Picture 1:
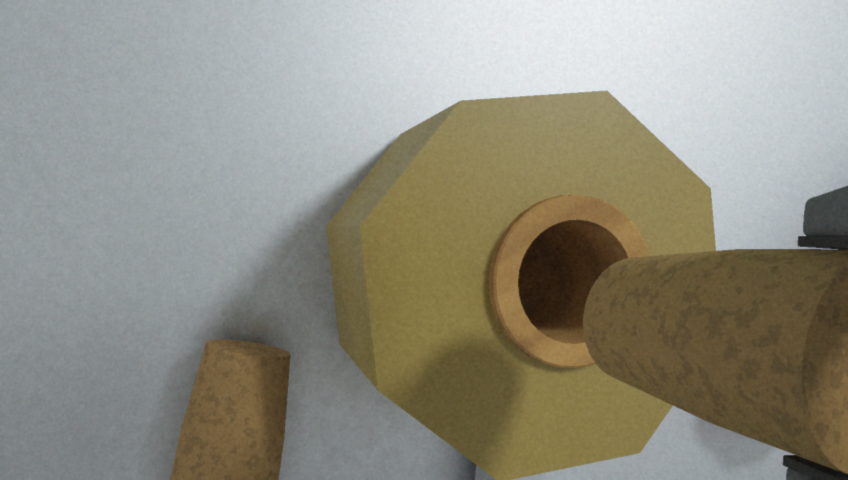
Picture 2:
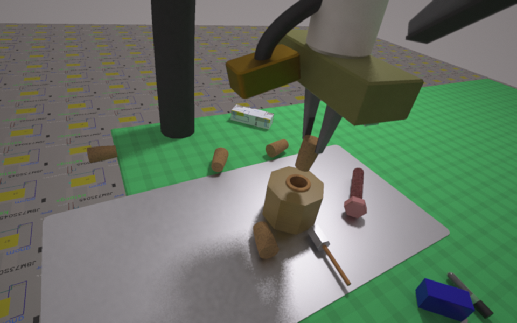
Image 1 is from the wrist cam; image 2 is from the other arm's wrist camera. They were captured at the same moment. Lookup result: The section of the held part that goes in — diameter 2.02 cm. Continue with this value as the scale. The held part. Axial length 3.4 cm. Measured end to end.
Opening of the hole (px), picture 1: x=576, y=281
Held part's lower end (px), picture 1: x=633, y=319
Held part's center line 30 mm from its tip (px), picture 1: x=837, y=356
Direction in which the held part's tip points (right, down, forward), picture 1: [-0.43, -0.03, 0.90]
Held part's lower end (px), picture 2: x=302, y=167
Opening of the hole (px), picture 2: x=298, y=181
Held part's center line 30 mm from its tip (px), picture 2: x=312, y=143
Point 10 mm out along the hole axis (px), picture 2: x=300, y=175
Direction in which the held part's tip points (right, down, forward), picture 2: [-0.28, 0.82, 0.50]
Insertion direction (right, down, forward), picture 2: [-0.11, 0.80, 0.59]
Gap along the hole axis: 24.3 mm
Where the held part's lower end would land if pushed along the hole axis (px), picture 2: x=297, y=184
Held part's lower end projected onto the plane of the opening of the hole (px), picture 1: x=558, y=301

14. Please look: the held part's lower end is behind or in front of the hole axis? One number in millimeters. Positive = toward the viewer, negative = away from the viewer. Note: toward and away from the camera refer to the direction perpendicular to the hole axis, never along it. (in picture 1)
2.4

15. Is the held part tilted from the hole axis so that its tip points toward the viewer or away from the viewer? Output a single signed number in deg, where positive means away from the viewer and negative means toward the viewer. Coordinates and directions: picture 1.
-11

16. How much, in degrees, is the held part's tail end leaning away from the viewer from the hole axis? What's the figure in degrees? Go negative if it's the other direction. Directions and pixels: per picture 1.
11
